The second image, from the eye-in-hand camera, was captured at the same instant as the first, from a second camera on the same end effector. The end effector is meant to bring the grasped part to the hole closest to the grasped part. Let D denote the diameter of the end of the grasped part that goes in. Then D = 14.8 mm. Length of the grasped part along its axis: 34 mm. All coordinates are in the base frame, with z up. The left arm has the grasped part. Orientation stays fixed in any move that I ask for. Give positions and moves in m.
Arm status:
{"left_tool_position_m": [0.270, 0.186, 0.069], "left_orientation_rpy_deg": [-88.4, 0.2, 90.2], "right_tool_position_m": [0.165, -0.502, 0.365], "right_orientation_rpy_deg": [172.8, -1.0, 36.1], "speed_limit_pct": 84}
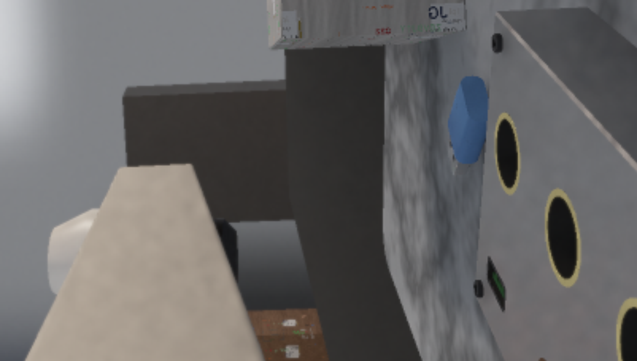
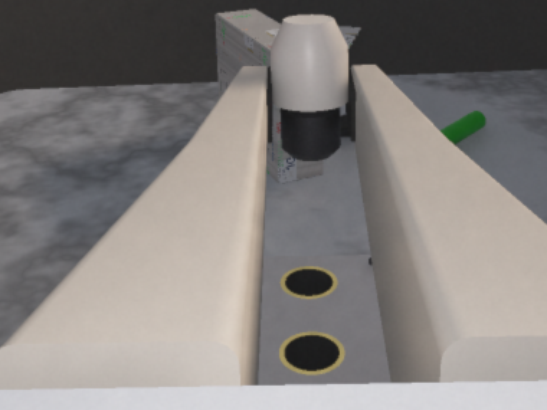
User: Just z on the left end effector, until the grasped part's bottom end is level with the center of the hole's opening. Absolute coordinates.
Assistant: [0.270, 0.186, 0.008]

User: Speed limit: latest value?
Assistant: 84%
